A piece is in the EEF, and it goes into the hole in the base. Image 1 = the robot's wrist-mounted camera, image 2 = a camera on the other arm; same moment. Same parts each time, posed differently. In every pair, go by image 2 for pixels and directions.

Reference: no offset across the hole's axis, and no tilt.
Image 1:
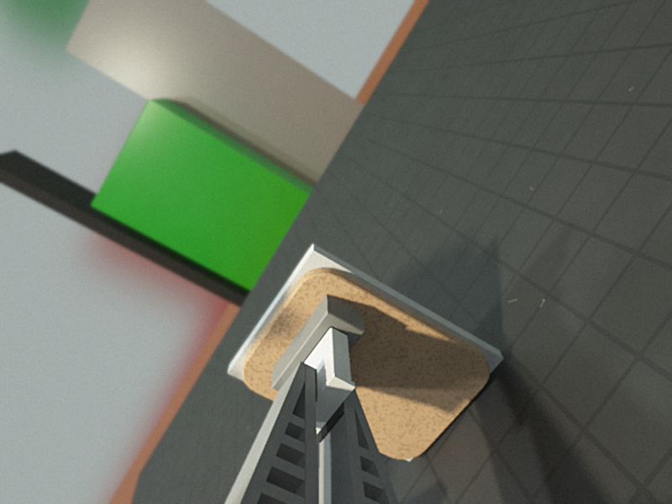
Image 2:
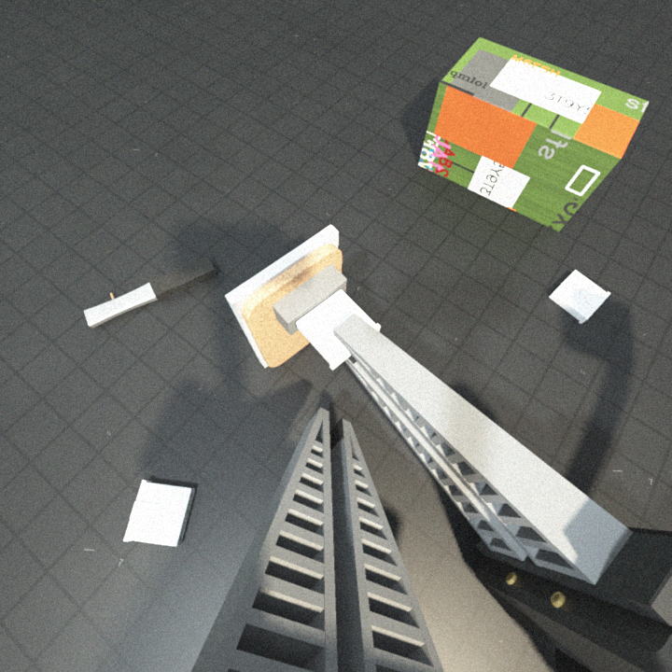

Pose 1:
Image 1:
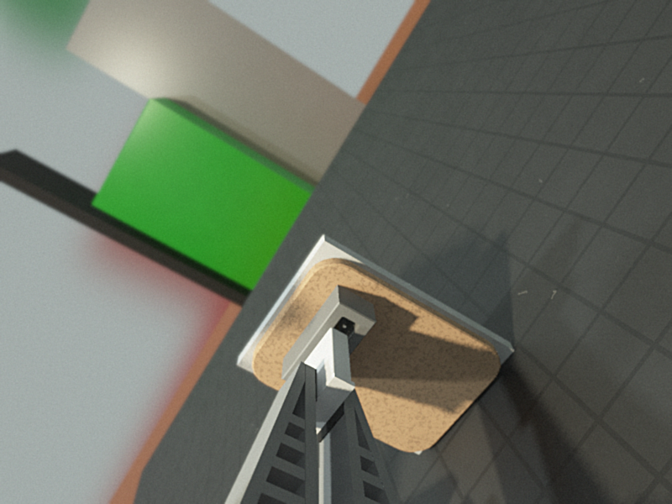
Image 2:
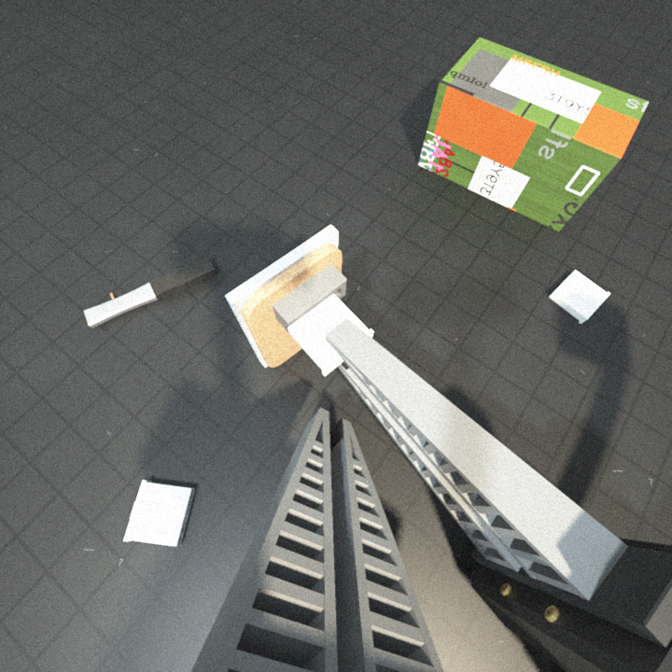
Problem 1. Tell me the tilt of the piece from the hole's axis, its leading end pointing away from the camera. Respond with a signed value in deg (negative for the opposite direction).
0

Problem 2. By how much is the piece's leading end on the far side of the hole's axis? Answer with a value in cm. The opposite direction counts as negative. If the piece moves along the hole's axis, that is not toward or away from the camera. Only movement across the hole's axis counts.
-0.26

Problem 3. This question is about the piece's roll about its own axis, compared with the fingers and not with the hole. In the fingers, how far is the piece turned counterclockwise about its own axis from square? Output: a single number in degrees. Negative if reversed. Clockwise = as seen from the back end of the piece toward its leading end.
0

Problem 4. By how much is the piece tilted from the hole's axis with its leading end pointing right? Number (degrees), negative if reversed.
0
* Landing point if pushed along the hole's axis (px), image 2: (310, 312)
